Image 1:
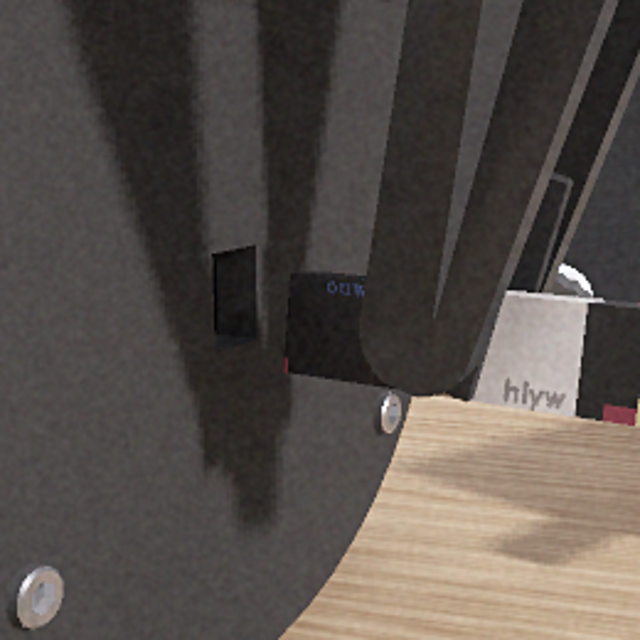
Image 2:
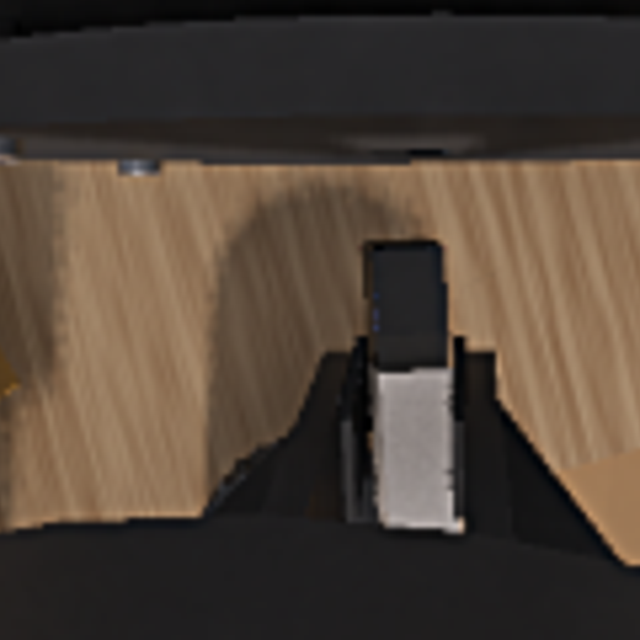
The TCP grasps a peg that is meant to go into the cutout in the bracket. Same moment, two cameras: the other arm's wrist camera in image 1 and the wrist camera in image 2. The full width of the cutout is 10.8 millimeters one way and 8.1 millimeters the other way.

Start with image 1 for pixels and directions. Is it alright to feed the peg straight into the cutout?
No. Swing the peg's tail end 3 degrees towards the camera, pivoting on its leading end. Twist it 7 degrees counterclockwise, as seen from its tail end. Move the peg 1.6 mm up in the image and 0.7 mm away from the camera. Then push it straight in.
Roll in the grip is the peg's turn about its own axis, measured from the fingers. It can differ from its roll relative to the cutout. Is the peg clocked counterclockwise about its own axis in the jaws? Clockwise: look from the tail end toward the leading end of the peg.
No
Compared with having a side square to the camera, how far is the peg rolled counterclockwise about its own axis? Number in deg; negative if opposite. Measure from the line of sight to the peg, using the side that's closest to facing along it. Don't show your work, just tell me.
6
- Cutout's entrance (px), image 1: (235, 298)
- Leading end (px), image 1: (303, 320)
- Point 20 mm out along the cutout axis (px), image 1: (398, 315)
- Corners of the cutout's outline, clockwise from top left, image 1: (212, 253), (255, 244), (257, 339), (215, 353)
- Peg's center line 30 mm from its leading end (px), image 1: (587, 356)
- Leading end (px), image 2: (401, 241)
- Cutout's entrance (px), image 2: (409, 152)
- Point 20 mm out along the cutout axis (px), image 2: (412, 343)
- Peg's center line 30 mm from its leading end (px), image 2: (417, 517)
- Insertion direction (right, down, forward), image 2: [-0.01, -1.00, 0.05]
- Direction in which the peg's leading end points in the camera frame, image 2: [-0.05, -1.00, 0.02]
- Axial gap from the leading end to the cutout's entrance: 9.3 mm
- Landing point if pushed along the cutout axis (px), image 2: (400, 153)
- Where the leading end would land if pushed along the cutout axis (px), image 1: (230, 312)
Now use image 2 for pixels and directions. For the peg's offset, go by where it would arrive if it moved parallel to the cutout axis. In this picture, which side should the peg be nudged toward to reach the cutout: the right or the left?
It should be nudged toward the right.
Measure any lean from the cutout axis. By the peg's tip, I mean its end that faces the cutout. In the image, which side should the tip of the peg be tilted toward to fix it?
Right
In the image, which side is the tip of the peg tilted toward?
Left
